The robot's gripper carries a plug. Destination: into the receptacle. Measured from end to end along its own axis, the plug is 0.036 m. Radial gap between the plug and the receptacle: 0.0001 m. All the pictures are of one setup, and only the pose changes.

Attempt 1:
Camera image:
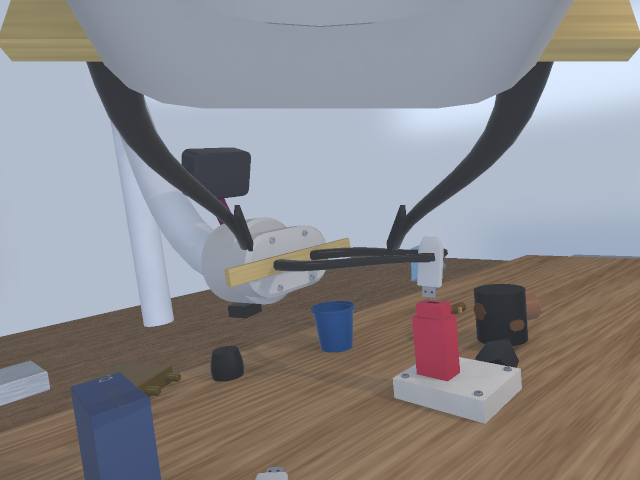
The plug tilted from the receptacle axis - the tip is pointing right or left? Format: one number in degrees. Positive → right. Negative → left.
-7
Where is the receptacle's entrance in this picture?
(432, 302)
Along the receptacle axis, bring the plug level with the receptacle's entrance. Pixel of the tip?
(429, 302)

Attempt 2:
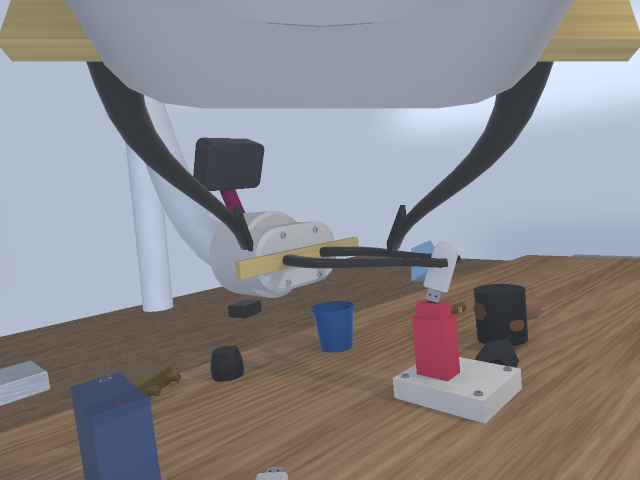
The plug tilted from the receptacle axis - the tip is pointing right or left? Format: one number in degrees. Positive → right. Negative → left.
-20
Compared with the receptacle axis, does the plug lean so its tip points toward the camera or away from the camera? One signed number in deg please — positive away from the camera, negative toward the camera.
-11
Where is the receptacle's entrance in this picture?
(432, 302)
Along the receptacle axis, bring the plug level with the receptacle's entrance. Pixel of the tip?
(432, 303)

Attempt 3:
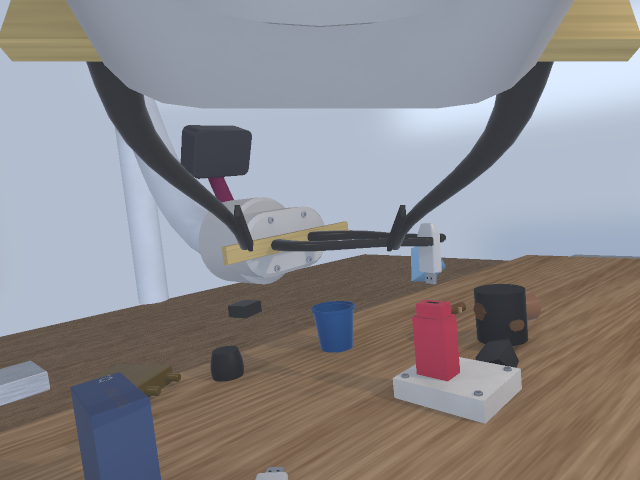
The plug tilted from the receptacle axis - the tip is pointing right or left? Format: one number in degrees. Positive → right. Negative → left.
-1
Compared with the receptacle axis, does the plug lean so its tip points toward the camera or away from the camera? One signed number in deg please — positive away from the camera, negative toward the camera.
-2
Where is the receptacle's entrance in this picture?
(432, 302)
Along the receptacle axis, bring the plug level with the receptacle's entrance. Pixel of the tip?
(432, 302)

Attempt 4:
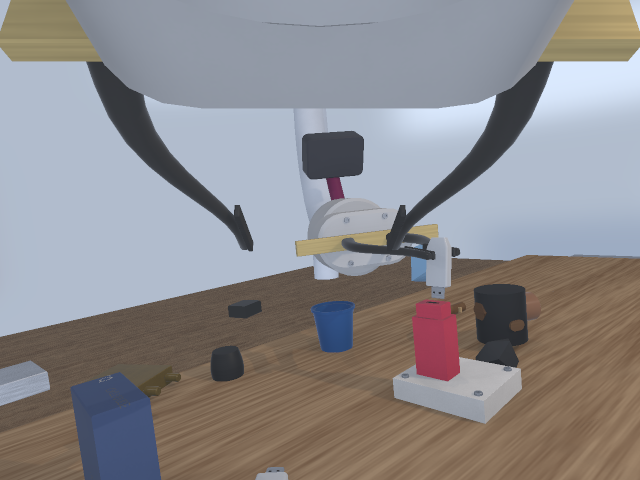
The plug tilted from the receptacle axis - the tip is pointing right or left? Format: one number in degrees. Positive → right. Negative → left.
-6
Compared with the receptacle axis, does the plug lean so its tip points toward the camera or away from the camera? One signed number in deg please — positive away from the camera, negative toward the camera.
-8
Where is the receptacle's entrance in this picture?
(432, 302)
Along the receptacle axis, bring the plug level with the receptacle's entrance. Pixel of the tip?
(438, 303)

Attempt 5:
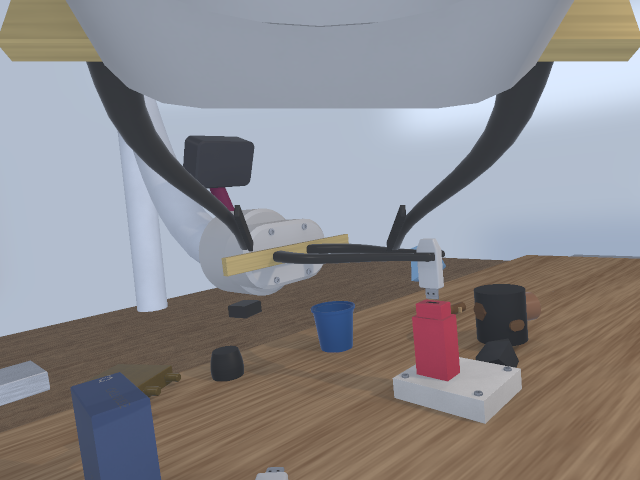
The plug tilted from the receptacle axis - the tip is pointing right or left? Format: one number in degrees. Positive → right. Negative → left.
0
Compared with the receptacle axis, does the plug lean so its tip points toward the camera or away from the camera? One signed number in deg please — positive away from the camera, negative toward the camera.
0
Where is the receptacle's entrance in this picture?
(432, 302)
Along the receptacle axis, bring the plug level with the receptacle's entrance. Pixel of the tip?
(432, 302)

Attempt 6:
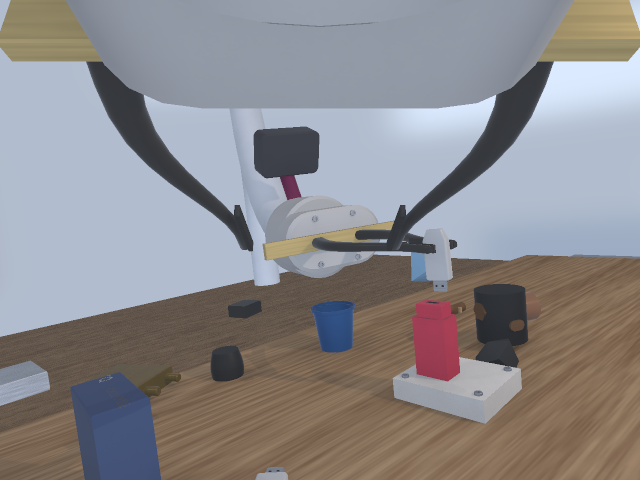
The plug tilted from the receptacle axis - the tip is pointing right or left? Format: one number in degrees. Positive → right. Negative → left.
2
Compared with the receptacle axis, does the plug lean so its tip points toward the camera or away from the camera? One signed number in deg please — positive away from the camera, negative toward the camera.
1
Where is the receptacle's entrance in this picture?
(432, 302)
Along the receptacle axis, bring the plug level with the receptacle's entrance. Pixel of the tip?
(442, 306)

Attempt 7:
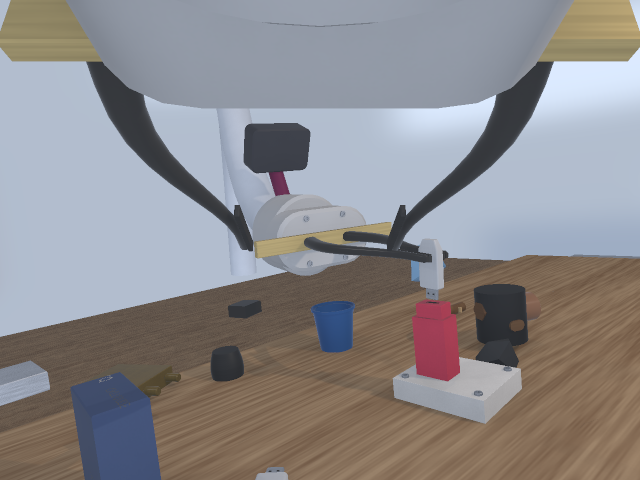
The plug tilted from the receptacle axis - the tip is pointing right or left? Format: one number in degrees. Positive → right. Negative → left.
-2
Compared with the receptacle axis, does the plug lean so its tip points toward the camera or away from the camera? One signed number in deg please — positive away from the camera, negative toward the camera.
2
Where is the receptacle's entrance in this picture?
(432, 302)
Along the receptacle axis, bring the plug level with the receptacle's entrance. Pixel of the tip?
(432, 302)

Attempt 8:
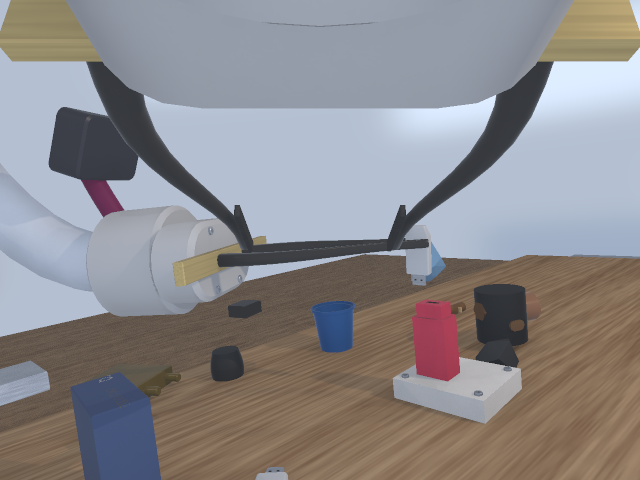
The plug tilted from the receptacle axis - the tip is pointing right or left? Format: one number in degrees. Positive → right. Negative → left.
-3
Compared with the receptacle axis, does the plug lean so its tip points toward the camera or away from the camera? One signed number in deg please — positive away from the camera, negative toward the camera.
5
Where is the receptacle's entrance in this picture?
(432, 302)
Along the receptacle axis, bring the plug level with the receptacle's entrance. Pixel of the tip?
(420, 303)
